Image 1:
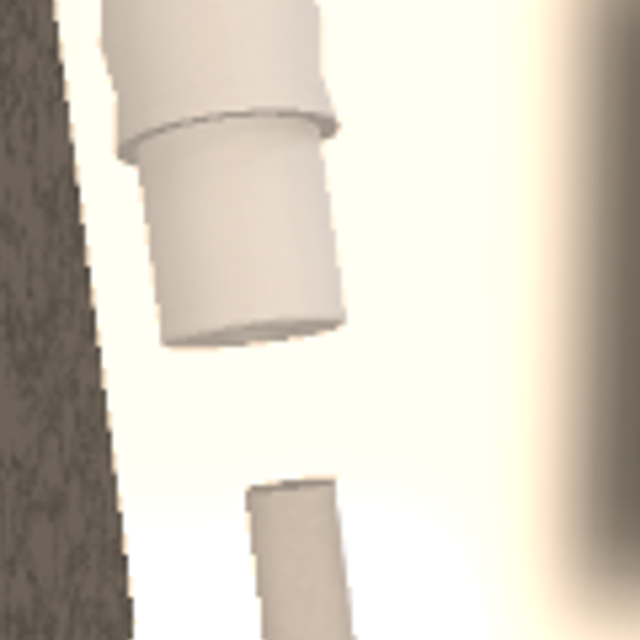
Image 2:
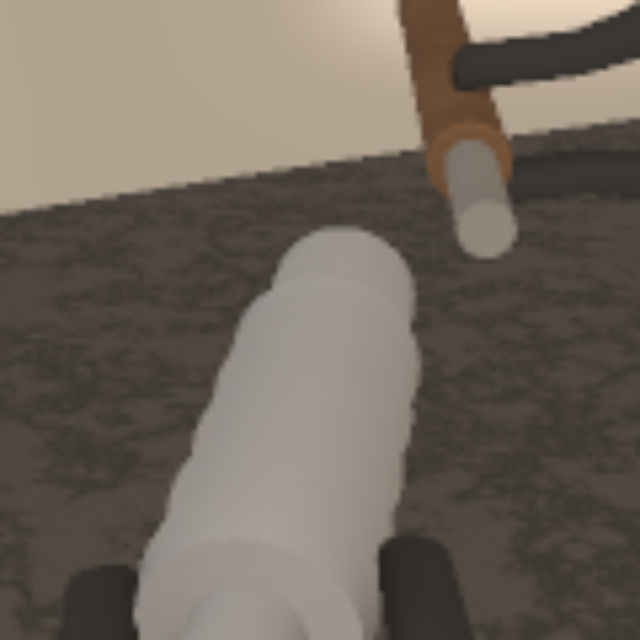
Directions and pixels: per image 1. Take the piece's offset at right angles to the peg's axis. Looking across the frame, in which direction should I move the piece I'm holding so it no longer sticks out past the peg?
To the right.
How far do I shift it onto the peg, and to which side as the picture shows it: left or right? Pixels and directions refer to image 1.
1.3 mm to the right
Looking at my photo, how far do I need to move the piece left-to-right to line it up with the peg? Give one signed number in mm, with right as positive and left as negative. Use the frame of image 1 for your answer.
+1.3 mm
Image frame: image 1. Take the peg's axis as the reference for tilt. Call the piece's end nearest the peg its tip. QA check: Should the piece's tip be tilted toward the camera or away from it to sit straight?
The tip should be tilted 7° away from the camera.
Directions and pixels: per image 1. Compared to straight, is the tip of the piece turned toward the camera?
Yes
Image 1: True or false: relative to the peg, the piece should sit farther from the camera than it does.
False
